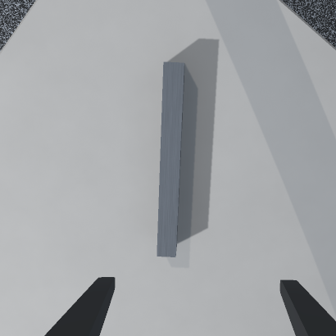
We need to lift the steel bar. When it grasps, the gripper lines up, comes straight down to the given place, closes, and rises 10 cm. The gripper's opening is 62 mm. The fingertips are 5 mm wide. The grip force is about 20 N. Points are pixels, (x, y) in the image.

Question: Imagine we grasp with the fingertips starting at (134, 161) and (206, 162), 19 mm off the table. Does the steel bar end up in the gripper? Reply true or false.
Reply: true
